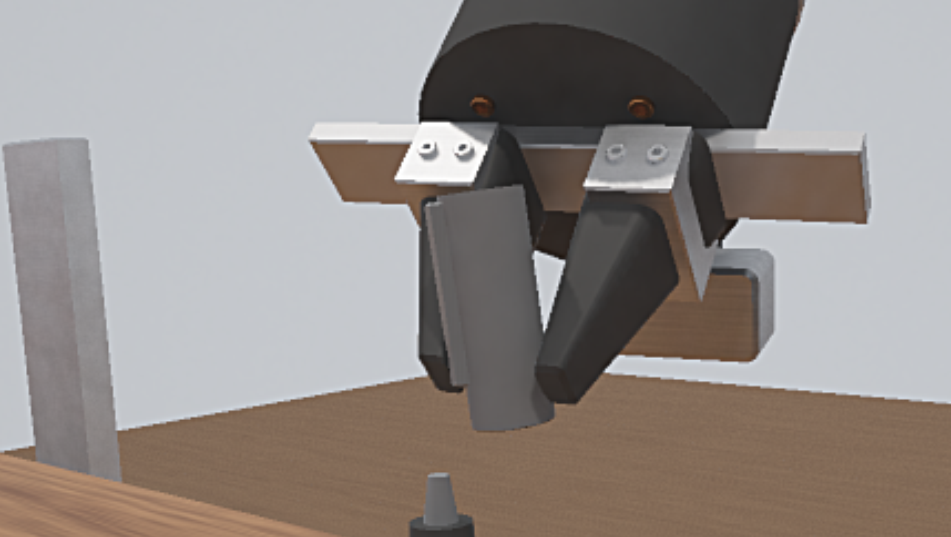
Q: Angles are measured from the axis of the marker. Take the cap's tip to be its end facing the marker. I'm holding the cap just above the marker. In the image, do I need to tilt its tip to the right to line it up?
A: No

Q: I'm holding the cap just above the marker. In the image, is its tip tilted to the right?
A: Yes

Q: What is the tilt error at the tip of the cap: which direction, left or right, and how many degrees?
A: Right, 6°

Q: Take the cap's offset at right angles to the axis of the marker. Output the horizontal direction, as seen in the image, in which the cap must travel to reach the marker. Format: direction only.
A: left

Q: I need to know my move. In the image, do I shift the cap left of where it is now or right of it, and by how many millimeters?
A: Left of it, 14.3 mm

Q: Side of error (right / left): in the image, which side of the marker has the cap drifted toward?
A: Right

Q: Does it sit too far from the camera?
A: Yes.

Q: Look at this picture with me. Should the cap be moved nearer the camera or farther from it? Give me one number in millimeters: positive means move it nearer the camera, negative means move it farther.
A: +13.4 mm

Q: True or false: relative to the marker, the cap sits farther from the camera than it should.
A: True
